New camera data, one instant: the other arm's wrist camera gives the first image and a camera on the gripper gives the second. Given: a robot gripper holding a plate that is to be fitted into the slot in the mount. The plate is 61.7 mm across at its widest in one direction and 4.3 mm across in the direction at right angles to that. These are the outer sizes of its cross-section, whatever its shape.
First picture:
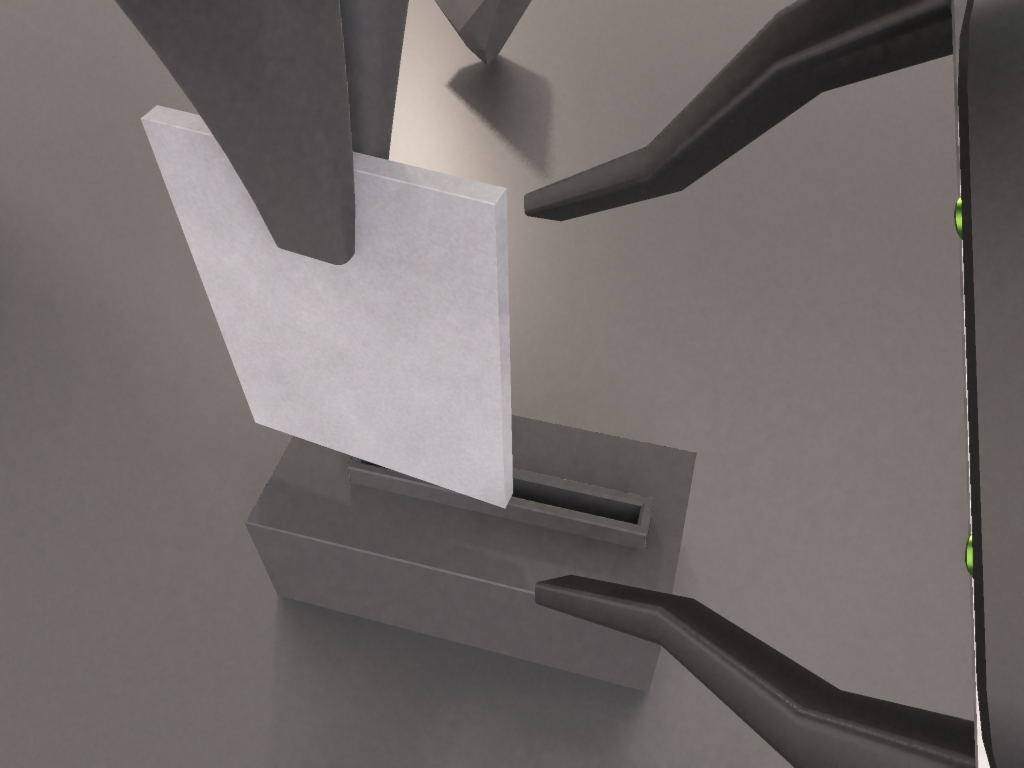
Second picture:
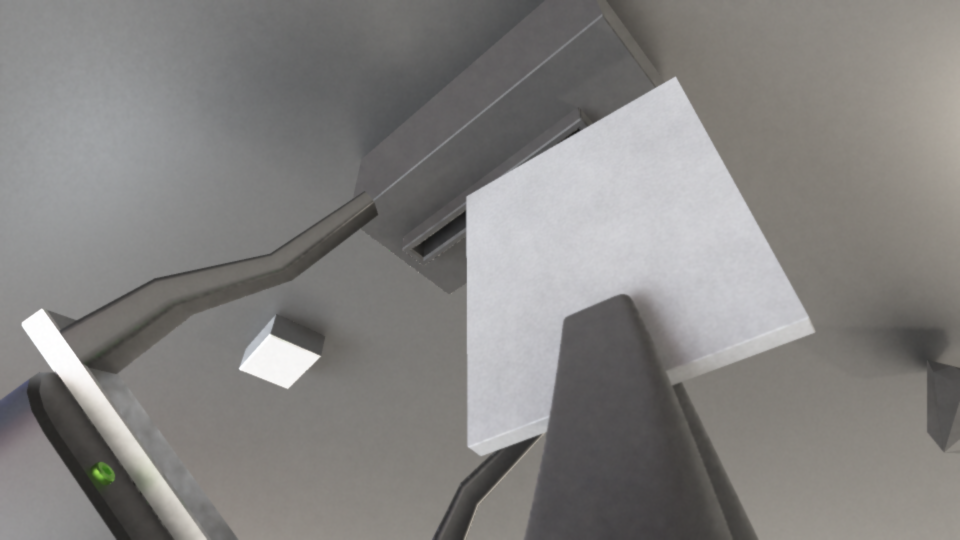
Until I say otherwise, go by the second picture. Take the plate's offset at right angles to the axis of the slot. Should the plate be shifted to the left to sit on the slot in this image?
Yes
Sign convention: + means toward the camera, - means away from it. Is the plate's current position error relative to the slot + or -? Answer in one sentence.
The error is +.
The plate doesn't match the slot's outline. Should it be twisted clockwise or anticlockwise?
anticlockwise
